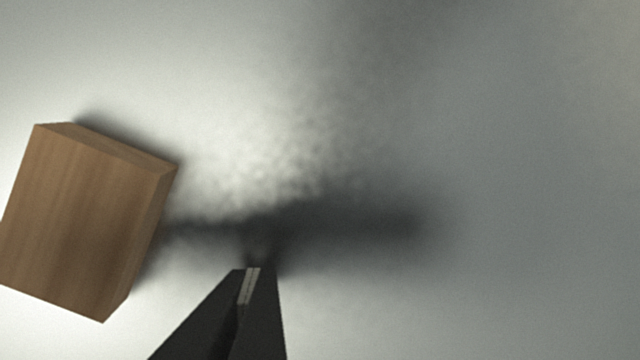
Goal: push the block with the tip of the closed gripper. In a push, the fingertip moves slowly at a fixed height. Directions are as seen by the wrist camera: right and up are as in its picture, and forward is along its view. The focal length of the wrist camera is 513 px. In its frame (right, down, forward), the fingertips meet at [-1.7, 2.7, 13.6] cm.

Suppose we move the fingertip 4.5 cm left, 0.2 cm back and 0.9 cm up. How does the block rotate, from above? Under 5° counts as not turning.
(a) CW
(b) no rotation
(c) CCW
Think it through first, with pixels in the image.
The push goes from [254, 280] to [79, 246].
In the image, it goes mostly left.
The center of mass is at [85, 219]. Projected to the push's height, it's at [92, 215].
The push's line passes below the center of mass.
Pushing left, below the center of mass, turns it clockwise.
Answer: a
